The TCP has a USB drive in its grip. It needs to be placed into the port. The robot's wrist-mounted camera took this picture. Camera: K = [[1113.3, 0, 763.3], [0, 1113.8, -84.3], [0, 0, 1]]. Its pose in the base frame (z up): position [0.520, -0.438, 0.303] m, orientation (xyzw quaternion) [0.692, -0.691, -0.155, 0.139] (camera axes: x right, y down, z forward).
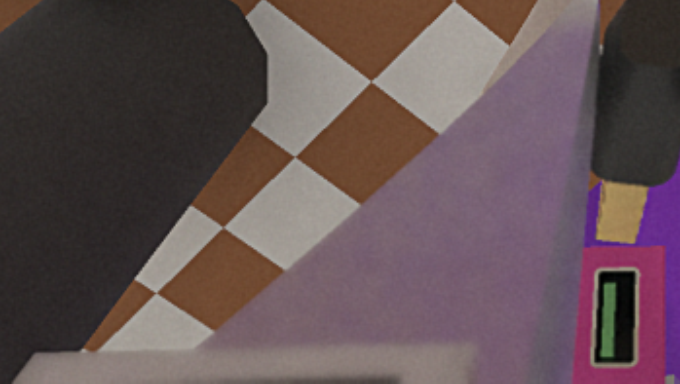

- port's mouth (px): (615, 315)
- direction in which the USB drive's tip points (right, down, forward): [-0.21, 0.73, 0.65]
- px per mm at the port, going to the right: 8.2
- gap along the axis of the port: 19 mm
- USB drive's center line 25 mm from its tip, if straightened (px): (617, 52)
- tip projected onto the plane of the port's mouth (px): (621, 284)

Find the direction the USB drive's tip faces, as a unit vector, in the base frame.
[-0.93, 0.22, -0.29]

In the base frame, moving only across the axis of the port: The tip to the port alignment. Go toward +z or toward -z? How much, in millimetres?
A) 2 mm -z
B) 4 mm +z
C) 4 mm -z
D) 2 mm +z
B

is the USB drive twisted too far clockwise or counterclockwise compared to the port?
clockwise

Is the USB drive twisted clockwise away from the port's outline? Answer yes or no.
Yes

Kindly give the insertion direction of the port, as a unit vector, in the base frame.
[-0.95, 0.09, -0.30]

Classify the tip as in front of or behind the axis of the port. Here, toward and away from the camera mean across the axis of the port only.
behind

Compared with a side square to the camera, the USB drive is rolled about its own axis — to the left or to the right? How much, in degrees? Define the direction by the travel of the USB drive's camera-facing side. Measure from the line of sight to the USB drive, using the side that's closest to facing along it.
right, 5 deg

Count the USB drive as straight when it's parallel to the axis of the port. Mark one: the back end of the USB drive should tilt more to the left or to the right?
left
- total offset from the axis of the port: 4 mm
